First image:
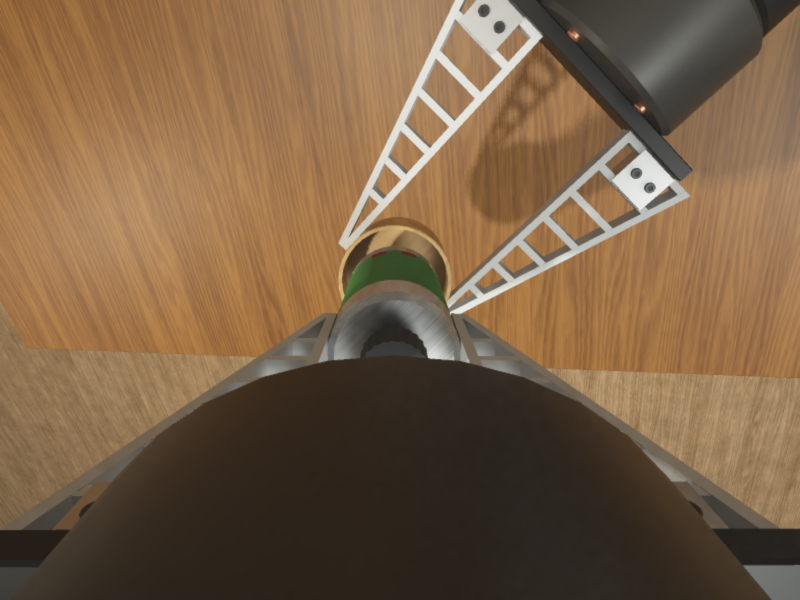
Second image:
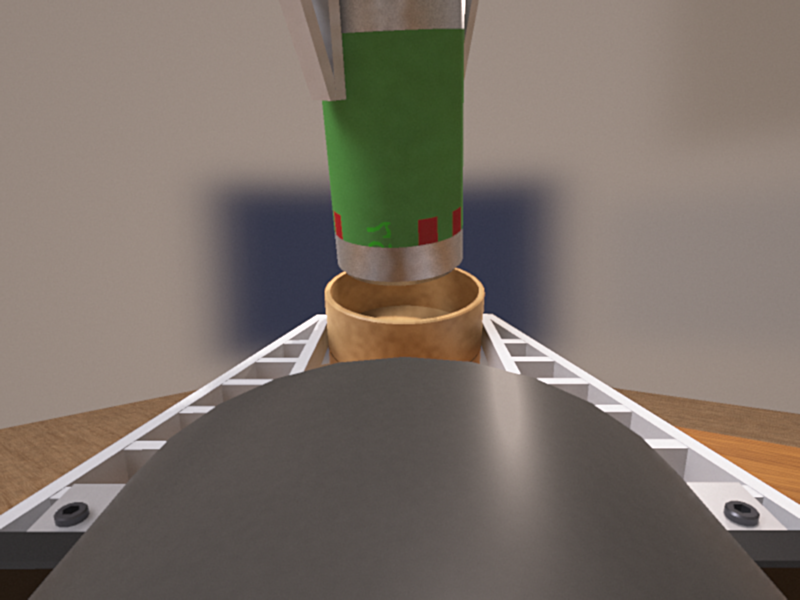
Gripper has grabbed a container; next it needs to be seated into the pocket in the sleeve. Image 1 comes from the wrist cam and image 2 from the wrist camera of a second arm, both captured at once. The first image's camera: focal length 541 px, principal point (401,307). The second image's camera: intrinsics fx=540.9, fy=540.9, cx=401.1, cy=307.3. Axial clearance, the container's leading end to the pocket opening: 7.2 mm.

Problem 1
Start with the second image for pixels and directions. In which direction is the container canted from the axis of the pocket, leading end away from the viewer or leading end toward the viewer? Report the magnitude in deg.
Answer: 1° away
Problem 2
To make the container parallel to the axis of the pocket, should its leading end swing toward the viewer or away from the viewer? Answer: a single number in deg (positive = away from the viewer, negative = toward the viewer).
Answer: -1
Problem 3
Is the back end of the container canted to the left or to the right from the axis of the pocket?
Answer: left
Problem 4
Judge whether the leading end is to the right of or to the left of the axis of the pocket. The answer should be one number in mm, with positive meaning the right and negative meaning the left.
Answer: -1.2
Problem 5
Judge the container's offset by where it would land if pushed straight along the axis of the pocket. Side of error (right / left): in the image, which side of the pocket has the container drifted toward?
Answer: Left
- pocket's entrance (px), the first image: (394,282)
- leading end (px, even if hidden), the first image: (394,289)
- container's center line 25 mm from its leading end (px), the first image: (394,306)
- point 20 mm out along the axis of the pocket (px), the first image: (393,293)
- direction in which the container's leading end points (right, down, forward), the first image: [-0.01, -0.27, 0.96]
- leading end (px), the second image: (400,263)
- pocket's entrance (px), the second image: (404,287)
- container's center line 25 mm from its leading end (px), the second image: (396,180)
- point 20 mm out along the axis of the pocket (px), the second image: (404,223)
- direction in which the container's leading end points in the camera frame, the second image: [0.04, 0.90, 0.44]
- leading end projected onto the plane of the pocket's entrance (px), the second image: (400,285)
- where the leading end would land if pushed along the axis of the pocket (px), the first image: (395,285)
